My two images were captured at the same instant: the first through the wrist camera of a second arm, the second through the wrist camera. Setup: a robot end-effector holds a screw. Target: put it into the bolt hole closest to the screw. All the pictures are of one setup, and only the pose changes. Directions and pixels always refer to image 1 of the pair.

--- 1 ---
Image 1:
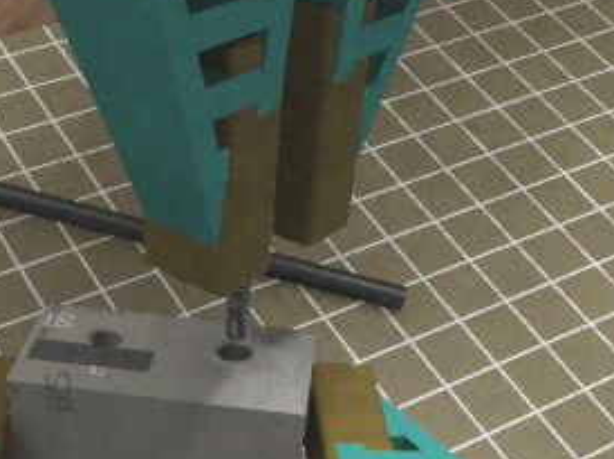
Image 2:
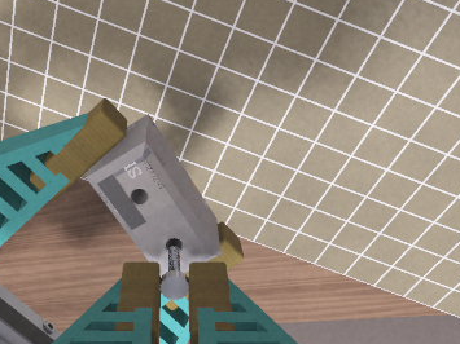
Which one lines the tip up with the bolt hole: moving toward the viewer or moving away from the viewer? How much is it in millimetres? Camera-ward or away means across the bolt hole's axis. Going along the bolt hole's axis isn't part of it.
0.0 mm

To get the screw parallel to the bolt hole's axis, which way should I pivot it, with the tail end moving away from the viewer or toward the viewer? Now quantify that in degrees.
0 deg

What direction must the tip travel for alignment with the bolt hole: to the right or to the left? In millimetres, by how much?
0.0 mm
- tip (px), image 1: (235, 335)
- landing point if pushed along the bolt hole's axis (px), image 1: (234, 350)
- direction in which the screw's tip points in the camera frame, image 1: [-0.02, 0.80, 0.60]

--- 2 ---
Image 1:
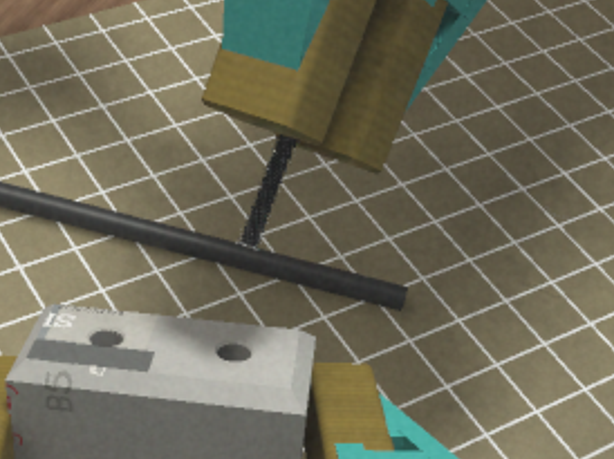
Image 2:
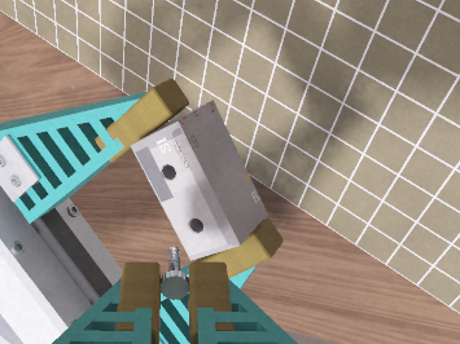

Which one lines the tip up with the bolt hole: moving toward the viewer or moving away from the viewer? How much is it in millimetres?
toward, 0.9 mm

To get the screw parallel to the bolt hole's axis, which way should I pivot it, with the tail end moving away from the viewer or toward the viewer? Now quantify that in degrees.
toward, 24 deg

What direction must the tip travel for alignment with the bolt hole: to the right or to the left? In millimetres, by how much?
left, 0.8 mm
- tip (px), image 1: (247, 246)
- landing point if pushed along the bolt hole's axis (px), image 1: (241, 347)
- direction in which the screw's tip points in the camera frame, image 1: [-0.33, 0.91, 0.23]
